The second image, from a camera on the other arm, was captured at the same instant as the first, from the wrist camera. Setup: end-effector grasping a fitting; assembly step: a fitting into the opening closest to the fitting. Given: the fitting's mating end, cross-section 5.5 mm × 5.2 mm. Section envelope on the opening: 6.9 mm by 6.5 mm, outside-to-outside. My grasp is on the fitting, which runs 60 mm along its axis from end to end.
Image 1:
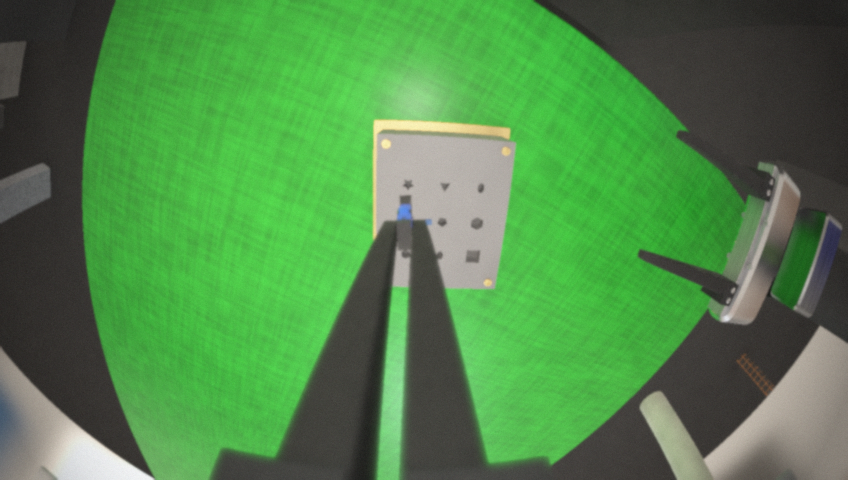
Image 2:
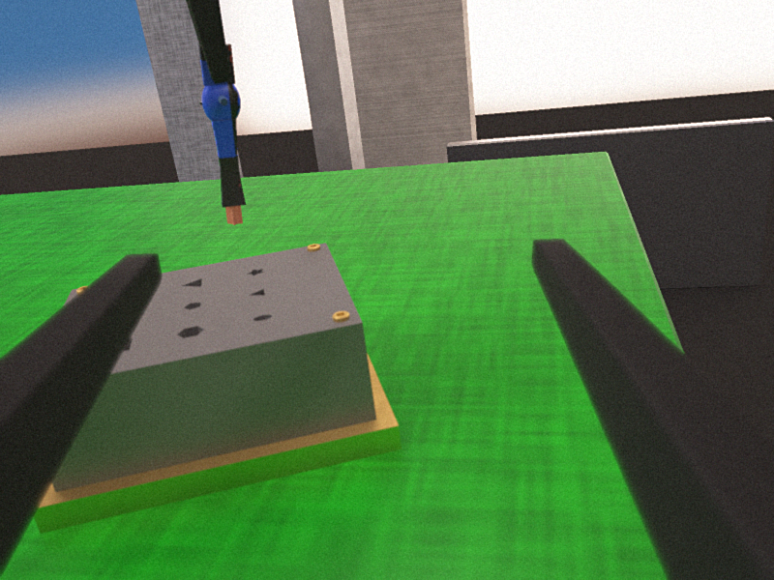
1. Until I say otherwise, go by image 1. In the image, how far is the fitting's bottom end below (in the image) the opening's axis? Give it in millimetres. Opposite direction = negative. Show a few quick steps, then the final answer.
Tip at (405, 200), opening at (408, 184)
Gap along the axis ≈ 19.4 mm
Pushed straight in, it lands at (406, 190)
Its miss has a component of 5.9 px down in the image
Scale that way ≈ 1.68 px/mm
Offset = 5.9 / 1.68 = 3.5 mm
Answer: 3.5
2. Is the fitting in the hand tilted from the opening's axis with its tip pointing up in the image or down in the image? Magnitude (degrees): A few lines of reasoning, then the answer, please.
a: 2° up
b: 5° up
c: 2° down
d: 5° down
Tip at (405, 200)
50 mm back along its center line: (404, 228)
If it were straight, that would be at (402, 239)
The difference has a component of 10.8 px up in the image
At about 2.46 px/mm, that's 10.8 / 2.46 = 4.4 mm
Its rear end leans asin(4.4 / 50) = 5° that way, so its tip points down in the image
Answer: d
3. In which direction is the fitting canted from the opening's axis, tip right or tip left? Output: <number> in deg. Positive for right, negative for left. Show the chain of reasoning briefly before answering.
Tip at (405, 200)
50 mm back along its center line: (404, 228)
If it were straight, that would be at (402, 239)
The difference has a component of 2.9 px right
At about 2.66 px/mm, that's 2.9 / 2.66 = 1.1 mm
Its rear end leans asin(1.1 / 50) = 1° that way, so its tip points left
Answer: -1
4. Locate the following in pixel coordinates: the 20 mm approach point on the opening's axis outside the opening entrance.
(407, 194)
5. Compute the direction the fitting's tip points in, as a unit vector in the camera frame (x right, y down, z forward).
[-0.05, -0.32, 0.95]
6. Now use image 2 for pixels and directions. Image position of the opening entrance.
(256, 272)
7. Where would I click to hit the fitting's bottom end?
(235, 223)
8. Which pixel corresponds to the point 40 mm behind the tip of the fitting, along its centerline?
(222, 108)
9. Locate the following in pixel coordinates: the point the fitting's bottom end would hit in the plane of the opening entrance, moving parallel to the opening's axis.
(246, 273)
